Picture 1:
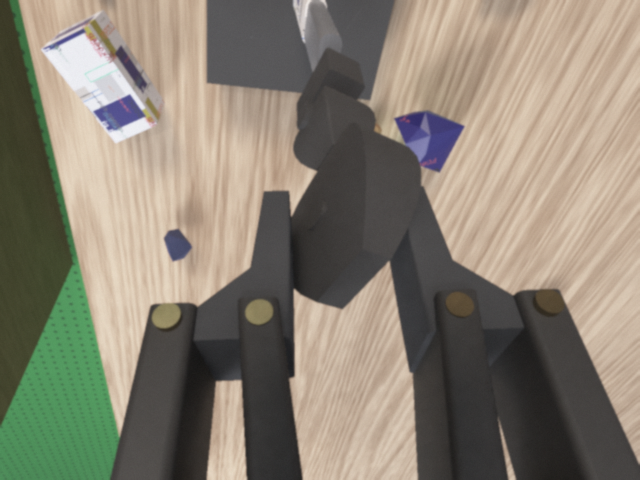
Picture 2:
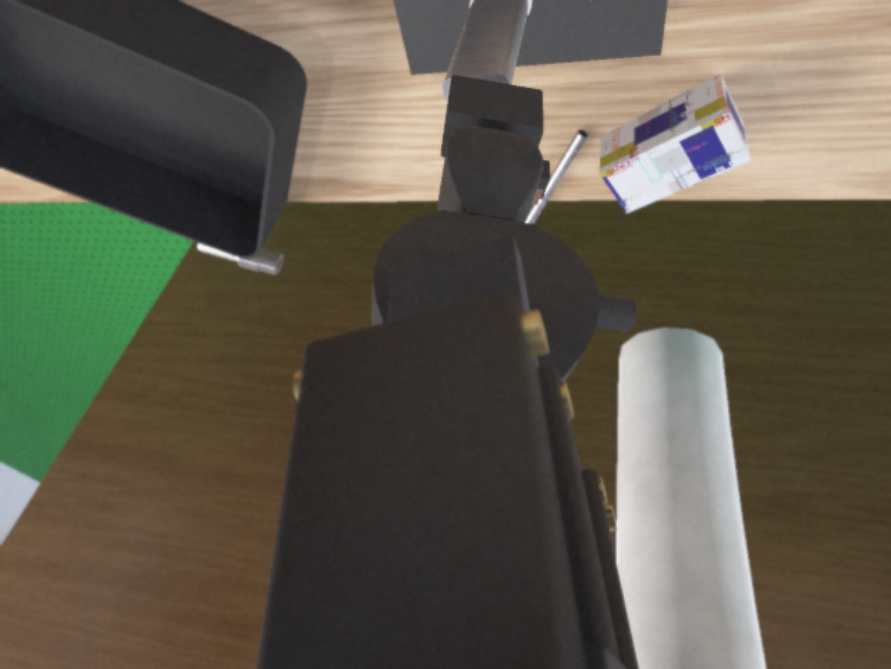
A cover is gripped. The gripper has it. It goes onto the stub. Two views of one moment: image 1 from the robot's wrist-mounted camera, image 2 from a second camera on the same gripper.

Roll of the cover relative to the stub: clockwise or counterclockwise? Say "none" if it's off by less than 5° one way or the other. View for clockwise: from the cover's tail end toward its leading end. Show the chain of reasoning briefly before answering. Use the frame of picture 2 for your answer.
Across its leading end, its midline runs from [448, 96] to [536, 111]
Matched to the stub, that would run from [448, 109] to [538, 98]
So it's rolled about 18° clockwise
Answer: Clockwise
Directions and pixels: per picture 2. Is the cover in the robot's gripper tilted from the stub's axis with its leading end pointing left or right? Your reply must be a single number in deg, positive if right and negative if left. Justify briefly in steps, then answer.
Leading end at [492, 104]
30 mm back along its center line: [488, 188]
If it were straight, that would be at [472, 184]
The difference has a component of 15.7 px right
At about 4.69 px/mm, that's 15.7 / 4.69 = 3.3 mm
Its tail end leans asin(3.3 / 30) = 6° that way, so its leading end points left
Answer: -6
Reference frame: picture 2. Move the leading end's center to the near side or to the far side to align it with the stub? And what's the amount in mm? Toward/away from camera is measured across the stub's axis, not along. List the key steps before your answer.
Picture 2: leading end at [492, 104], stub at [475, 89]
Picture 1: leading end at [326, 84], stub at [328, 61]
Let g be the gap along the axis, d the offset away from picture 2's camera, and s the offset to the right in picture 2
s ≈ 5.0 mm
In picture 2 it looks 2.0 mm out along the axis: 0.53 g + 0.85 d - 0.03 s = 2.0
In picture 1 it looks 6.5 mm out along the axis: 0.35 g - 0.72 d + 0.59 s = 6.5
Solving: g = 6.7 mm, d = -1.7 mm
Answer: 1.7 mm to the far side
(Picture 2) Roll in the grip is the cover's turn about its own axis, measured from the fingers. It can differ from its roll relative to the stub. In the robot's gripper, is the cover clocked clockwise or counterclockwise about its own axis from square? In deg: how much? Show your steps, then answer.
Across its leading end, its midline runs from [448, 96] to [536, 111]
Square in the fingers, that would run from [450, 116] to [537, 92]
So it's rolled about 28° clockwise
Answer: 28° clockwise
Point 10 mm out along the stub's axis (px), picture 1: [332, 72]
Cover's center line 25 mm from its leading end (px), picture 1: [332, 126]
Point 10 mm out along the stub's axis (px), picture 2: [469, 112]
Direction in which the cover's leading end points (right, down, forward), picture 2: [0.08, -0.83, 0.56]
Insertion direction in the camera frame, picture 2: [0.19, -0.80, 0.57]
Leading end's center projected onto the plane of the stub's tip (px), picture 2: [496, 89]
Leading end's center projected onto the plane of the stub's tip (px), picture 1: [324, 76]
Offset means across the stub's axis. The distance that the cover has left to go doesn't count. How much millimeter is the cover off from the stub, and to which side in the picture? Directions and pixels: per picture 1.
2.7 mm to the left
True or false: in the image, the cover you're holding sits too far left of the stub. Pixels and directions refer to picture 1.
True
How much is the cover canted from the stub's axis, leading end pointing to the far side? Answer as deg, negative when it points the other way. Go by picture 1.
-4
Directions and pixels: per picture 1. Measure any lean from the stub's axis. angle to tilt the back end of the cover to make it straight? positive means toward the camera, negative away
+4°
